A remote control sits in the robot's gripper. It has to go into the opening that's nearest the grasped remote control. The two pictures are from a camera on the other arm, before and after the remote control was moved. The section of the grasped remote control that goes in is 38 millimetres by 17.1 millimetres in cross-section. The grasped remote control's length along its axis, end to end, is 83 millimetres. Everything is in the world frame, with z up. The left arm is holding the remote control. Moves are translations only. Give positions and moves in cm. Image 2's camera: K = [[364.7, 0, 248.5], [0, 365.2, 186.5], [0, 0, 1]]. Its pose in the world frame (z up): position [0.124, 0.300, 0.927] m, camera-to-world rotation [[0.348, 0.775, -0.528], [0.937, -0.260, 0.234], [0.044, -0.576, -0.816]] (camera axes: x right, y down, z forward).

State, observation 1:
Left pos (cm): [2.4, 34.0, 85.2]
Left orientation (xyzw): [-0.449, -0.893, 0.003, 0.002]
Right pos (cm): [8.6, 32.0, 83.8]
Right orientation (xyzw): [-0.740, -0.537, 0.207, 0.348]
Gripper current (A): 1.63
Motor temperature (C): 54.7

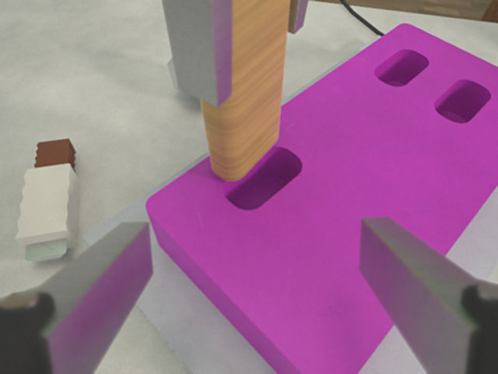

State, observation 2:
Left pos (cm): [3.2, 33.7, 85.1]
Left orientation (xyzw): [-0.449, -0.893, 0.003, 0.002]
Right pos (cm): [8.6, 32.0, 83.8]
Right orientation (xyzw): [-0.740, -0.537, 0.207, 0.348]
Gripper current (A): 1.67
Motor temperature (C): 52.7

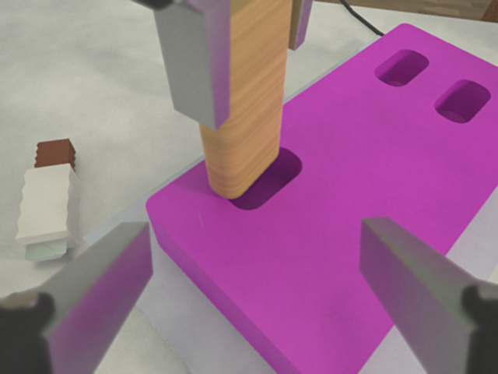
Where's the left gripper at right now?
[3.2, 33.7, 85.1]
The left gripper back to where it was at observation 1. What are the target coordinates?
[2.4, 34.0, 85.2]
